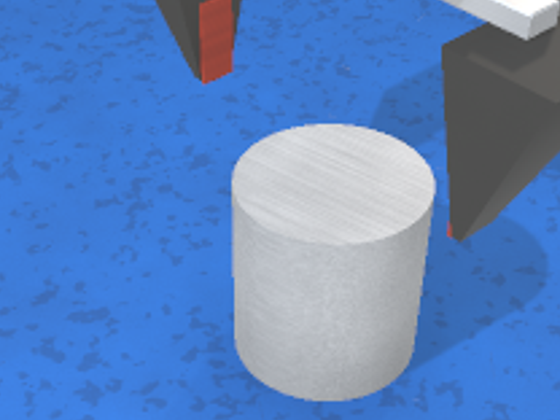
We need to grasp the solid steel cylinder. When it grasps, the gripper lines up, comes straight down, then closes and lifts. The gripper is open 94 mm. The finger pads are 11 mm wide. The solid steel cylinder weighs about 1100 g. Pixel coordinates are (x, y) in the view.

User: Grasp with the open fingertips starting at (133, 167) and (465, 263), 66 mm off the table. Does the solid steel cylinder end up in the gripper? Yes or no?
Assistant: No
